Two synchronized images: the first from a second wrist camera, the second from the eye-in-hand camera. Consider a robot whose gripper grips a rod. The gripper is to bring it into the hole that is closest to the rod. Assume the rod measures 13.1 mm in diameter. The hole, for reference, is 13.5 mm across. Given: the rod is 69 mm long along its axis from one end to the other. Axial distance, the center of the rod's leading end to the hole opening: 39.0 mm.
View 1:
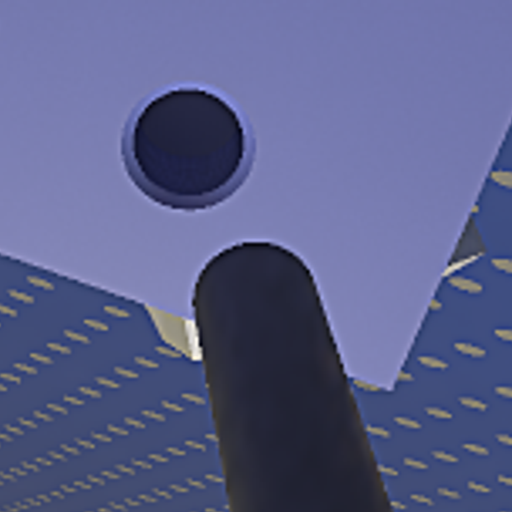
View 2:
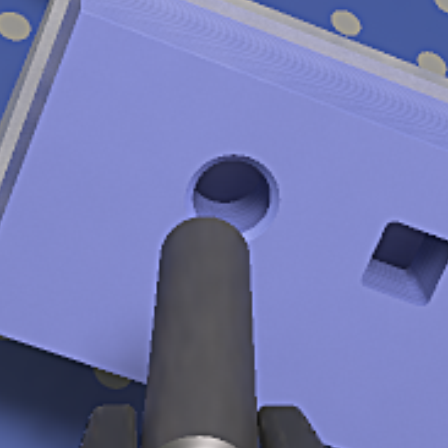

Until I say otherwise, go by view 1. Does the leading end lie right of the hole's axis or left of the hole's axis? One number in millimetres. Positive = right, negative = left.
7
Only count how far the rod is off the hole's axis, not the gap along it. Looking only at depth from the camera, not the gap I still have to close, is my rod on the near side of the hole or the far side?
It's on the far side.
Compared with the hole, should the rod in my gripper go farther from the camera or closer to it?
It should go closer to the camera.
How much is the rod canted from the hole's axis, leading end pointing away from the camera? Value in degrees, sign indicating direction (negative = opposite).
0
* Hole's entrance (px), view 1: [188, 146]
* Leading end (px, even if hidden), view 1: [254, 297]
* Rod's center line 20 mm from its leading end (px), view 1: [273, 370]
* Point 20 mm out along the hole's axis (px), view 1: [187, 196]
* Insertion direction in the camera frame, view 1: [-0.05, -0.37, 0.93]
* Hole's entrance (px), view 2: [232, 200]
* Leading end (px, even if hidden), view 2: [205, 255]
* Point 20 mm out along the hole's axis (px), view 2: [241, 241]
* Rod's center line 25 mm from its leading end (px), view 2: [203, 324]
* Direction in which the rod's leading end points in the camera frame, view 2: [0.02, -0.37, 0.93]
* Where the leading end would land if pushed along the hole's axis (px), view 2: [191, 172]
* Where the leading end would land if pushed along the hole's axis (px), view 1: [246, 185]
